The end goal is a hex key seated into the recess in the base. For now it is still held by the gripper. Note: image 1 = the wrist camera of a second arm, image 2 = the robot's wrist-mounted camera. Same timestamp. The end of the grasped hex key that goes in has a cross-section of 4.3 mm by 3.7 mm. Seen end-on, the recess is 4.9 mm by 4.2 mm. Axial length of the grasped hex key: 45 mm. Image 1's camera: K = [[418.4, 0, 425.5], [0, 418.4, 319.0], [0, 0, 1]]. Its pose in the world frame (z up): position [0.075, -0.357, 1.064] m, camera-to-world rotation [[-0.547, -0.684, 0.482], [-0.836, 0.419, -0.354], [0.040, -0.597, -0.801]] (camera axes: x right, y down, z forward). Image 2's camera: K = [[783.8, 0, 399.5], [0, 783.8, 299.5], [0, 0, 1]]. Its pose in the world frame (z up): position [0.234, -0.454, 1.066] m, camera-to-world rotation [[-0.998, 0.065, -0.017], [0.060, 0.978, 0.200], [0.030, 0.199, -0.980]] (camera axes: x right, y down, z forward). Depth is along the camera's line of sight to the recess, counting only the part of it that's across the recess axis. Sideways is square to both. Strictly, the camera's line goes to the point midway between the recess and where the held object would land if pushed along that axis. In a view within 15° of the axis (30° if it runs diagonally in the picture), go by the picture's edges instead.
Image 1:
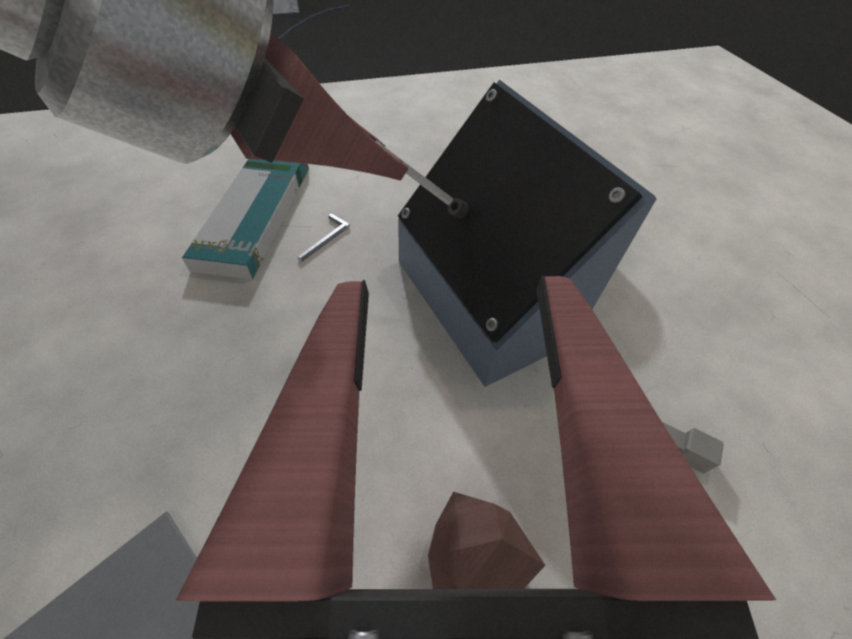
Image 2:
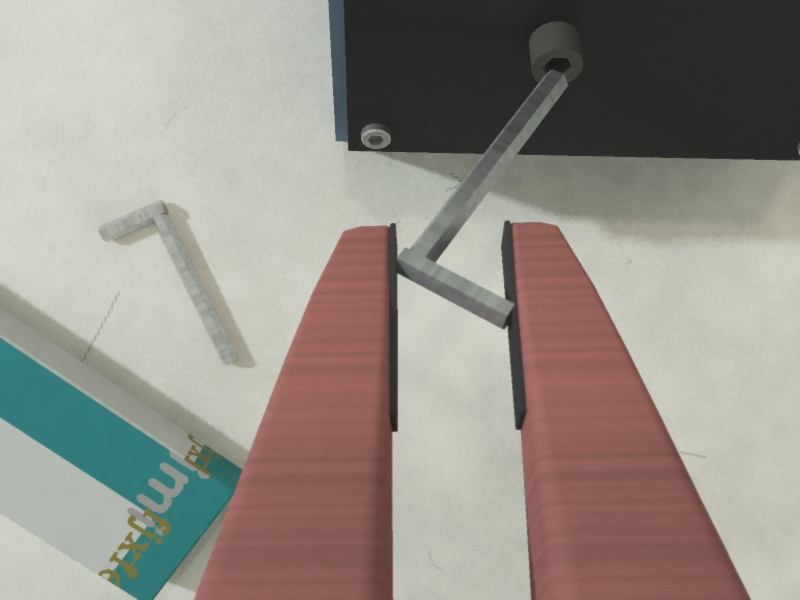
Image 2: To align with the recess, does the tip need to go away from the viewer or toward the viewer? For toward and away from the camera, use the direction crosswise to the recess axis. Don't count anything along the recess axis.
away
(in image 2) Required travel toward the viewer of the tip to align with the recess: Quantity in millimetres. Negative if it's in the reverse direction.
-1
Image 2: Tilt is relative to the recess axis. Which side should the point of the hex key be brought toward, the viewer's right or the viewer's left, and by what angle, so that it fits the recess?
The viewer's left, 31°
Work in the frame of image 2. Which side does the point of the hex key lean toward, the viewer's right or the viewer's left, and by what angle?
The viewer's right, 31°
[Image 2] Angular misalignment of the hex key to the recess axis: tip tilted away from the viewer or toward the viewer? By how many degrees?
away, 11°
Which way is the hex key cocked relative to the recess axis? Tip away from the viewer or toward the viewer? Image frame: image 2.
away
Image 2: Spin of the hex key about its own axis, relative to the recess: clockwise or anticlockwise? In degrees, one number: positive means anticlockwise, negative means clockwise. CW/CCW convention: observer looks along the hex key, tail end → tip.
4
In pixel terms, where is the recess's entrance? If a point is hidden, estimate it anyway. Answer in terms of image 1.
(454, 206)
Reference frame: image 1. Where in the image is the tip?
(450, 202)
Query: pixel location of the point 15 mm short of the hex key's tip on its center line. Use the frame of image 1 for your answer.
(426, 183)
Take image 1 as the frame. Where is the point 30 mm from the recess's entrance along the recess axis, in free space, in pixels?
(413, 184)
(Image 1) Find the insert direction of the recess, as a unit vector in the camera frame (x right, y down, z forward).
[0.64, 0.11, 0.76]
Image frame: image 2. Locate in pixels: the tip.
(557, 79)
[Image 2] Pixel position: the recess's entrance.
(557, 67)
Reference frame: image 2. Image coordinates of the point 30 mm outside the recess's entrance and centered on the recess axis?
(577, 219)
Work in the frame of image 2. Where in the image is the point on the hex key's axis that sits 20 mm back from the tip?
(495, 159)
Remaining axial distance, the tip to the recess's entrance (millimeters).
3 mm
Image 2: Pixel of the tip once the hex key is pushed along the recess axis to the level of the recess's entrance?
(555, 64)
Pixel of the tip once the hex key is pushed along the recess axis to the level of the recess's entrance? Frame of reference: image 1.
(455, 204)
